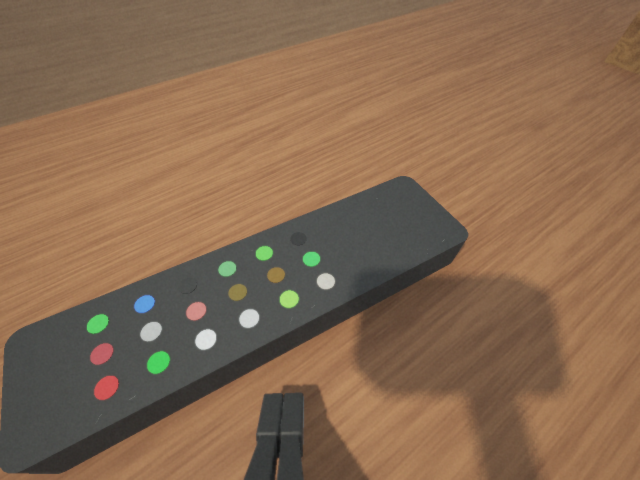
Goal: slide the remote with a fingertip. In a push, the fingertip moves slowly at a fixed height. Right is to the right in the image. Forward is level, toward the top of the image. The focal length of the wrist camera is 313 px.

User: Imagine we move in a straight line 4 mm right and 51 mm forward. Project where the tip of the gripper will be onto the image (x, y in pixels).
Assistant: (302, 271)

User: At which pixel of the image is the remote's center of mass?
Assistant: (269, 290)

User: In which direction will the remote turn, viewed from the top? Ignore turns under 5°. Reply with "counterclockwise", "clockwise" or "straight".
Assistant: counterclockwise

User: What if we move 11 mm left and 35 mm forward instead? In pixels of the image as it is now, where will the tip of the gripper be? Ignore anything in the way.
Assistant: (263, 305)
